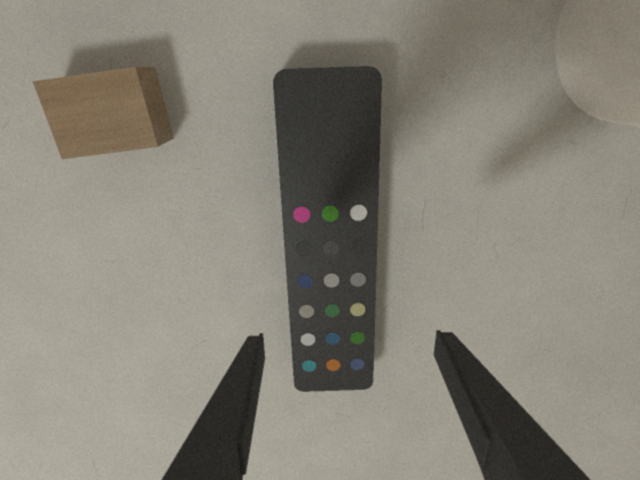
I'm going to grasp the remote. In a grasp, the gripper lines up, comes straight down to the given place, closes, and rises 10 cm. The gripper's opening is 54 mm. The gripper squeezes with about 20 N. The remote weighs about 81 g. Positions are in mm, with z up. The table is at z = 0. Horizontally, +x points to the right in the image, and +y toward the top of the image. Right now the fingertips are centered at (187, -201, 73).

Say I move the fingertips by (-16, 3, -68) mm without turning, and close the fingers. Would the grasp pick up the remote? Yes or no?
No

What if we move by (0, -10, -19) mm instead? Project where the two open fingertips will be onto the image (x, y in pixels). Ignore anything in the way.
(271, 334) and (417, 332)

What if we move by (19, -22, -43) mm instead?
(321, 324) and (445, 322)

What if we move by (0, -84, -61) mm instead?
(285, 402) and (386, 400)

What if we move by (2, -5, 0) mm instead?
(272, 359) and (439, 356)

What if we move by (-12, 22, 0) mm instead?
(219, 286) and (402, 283)

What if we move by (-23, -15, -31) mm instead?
(218, 327) and (353, 324)
